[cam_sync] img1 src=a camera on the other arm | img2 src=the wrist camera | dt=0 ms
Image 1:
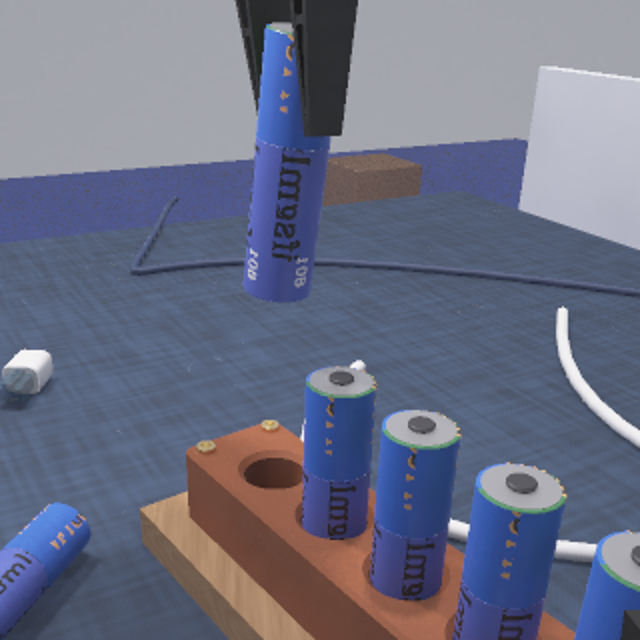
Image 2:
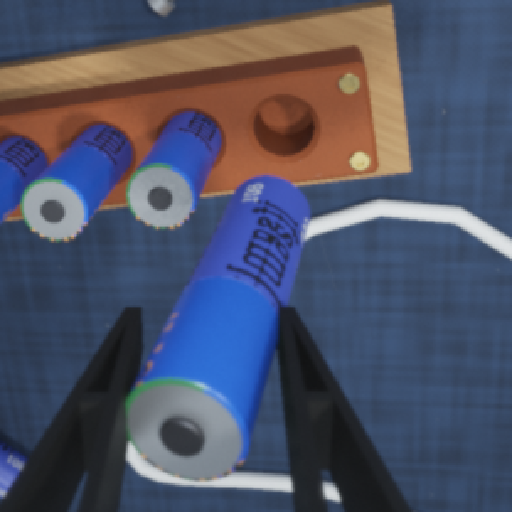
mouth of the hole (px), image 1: (274, 468)
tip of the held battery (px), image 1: (276, 289)
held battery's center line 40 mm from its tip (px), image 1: (293, 140)
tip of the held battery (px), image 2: (269, 211)
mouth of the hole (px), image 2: (283, 129)
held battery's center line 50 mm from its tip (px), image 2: (211, 360)
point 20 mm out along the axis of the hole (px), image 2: (279, 152)
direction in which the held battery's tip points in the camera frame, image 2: [0.24, -0.36, 0.90]
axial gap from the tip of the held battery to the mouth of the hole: 58 mm
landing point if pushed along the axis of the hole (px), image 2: (283, 129)
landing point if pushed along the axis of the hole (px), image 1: (275, 468)
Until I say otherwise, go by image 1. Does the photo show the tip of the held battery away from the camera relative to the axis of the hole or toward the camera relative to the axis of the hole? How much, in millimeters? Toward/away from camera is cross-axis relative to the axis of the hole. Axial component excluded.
0 mm
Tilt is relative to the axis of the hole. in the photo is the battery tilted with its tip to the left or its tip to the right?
left
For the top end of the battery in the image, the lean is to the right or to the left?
right
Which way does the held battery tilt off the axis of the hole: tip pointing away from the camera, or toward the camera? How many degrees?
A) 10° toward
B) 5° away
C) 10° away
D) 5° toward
B
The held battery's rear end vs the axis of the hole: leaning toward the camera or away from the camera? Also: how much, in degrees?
toward, 5°
